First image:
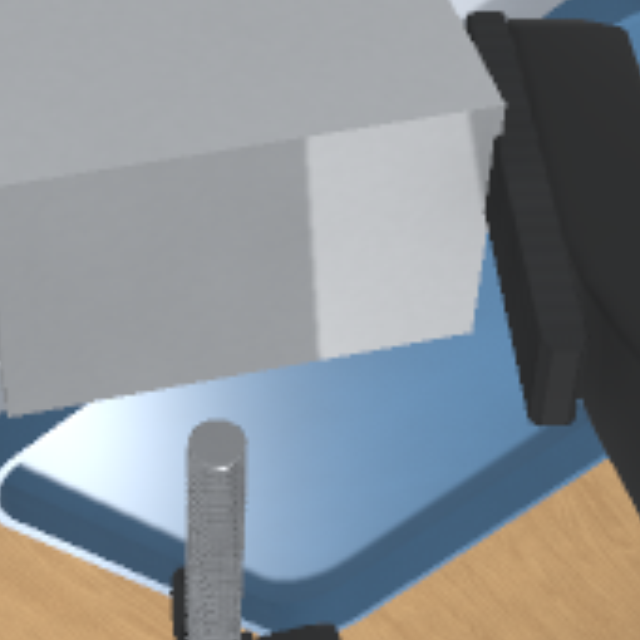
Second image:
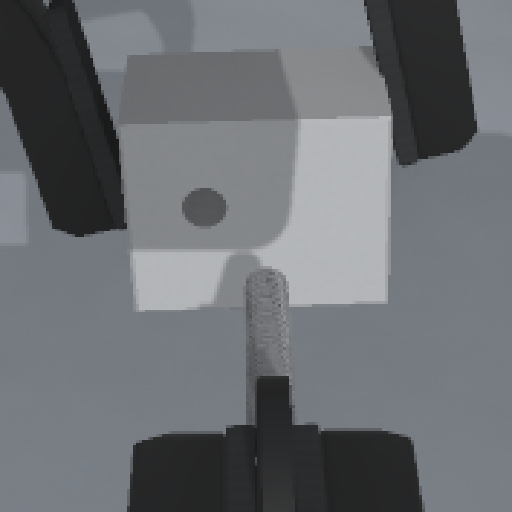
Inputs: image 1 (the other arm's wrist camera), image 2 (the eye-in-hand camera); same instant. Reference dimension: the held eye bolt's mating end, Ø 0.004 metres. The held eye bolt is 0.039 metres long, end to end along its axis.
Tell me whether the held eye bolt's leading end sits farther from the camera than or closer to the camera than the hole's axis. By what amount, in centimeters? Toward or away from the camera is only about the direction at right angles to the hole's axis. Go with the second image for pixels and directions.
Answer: closer, 0.10 cm
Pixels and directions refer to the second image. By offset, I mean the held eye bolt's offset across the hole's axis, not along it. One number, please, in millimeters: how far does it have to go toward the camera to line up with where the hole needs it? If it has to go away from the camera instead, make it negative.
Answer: -1.0 mm
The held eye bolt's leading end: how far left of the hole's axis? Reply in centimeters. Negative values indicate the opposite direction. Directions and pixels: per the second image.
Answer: -0.59
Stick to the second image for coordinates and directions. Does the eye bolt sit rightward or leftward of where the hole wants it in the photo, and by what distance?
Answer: Rightward, 5.9 mm
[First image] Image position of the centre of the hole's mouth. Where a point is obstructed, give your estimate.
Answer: (119, 275)
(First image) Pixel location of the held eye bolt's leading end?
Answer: (217, 441)
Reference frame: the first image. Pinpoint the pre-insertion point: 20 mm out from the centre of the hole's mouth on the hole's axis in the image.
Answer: (126, 480)
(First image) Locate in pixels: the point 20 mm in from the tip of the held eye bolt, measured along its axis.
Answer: (214, 614)
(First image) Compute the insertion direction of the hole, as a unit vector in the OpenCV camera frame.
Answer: [0.01, -0.78, -0.62]
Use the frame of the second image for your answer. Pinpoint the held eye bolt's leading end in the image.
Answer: (266, 285)
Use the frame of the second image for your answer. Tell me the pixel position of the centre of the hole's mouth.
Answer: (204, 207)
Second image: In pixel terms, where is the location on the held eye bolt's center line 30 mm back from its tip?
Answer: (274, 500)
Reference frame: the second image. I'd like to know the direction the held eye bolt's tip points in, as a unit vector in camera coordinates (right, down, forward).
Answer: [-0.02, -0.57, 0.82]
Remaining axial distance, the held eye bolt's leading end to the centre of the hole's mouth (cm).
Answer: 1.66 cm
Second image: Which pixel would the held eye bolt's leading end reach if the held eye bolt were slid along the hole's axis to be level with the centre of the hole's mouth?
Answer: (263, 198)
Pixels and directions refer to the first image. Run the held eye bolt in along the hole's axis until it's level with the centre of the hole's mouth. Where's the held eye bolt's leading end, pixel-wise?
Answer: (220, 268)
